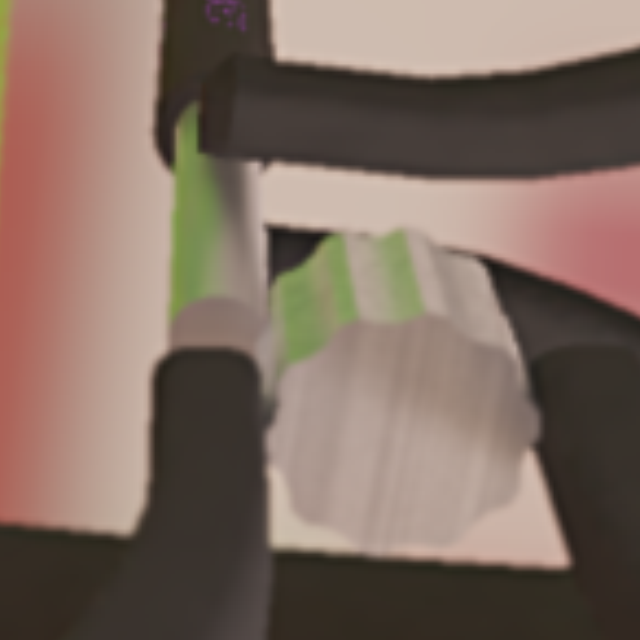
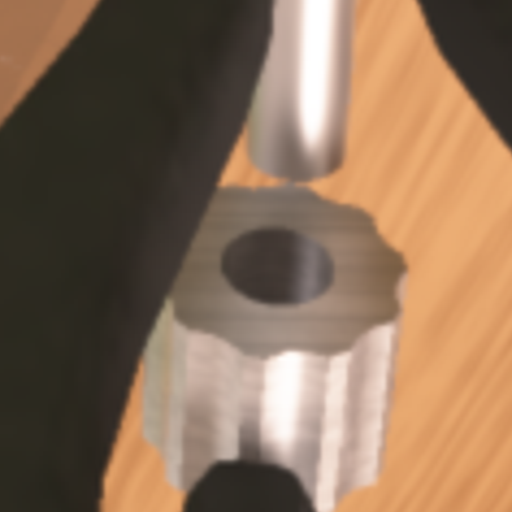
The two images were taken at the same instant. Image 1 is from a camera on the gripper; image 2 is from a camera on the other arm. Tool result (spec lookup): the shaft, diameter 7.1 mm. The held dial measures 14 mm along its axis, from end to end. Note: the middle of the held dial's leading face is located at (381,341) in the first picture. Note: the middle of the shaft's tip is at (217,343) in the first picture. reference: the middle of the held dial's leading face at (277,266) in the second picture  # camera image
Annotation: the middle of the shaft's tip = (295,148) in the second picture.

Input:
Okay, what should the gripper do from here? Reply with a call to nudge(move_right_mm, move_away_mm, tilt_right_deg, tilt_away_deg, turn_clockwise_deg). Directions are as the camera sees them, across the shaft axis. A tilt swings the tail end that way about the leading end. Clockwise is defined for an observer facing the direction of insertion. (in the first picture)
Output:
nudge(-11.0, -0.5, -1, 1, 0)
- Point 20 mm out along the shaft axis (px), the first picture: (218,493)
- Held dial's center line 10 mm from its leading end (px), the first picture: (395,408)
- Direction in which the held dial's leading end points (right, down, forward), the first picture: [0.01, -0.40, 0.91]
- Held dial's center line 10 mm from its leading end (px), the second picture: (268,381)
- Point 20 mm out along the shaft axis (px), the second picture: (284,362)
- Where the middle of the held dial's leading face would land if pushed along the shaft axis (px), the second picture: (278,256)
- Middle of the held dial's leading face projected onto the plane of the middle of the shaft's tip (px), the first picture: (380,336)
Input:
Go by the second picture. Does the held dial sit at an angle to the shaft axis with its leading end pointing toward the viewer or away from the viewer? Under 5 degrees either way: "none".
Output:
none
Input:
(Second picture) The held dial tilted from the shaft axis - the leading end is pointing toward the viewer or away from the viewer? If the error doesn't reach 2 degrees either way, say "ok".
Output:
ok
